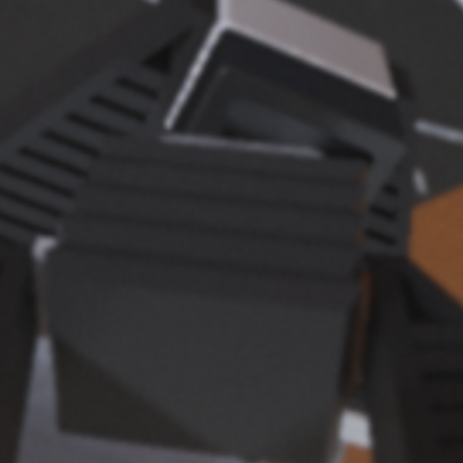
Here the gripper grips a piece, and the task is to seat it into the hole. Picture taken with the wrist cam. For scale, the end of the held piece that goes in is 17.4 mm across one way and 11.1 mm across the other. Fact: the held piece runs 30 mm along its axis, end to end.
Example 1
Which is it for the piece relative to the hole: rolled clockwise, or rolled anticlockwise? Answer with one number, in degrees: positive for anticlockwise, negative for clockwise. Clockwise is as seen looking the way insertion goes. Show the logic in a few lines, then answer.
Across its tip, its midline runs from (162, 177) to (317, 194)
Matched to the hole, that would run from (169, 151) to (308, 219)
So it's rolled about 23° anticlockwise
Answer: 23
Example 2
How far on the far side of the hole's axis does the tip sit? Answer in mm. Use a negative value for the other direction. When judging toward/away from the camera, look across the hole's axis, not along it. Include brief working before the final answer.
Tip at (239, 186), hole at (285, 165)
Gap along the axis ≈ 6.8 mm
Pushed straight in, it lands at (238, 149)
Its miss has a component of 17.5 px nearer to the camera
Scale that way ≈ 7.59 px/mm
Offset = 17.5 / 7.59 = 2.3 mm
Answer: -2.3
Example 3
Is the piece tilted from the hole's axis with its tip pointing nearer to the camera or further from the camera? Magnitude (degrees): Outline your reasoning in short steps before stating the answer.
Tip at (239, 186)
20 mm back along its center line: (210, 304)
If it were straight, that would be at (241, 317)
The difference has a component of 12.8 px nearer to the camera
At about 8.41 px/mm, that's 12.8 / 8.41 = 1.5 mm
Its tail end leans asin(1.5 / 20) = 4° that way, so its tip points further from the camera
Answer: further, 4°
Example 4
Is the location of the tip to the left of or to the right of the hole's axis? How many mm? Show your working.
Tip at (239, 186), hole at (285, 165)
Gap along the axis ≈ 6.8 mm
Pushed straight in, it lands at (238, 149)
Its miss has a component of 45.2 px to the left
Scale that way ≈ 9.13 px/mm
Offset = 45.2 / 9.13 = 5.0 mm
Answer: left, 5.0 mm
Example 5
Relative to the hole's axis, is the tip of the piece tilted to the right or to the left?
right
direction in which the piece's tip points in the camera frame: [0.15, -0.47, 0.87]
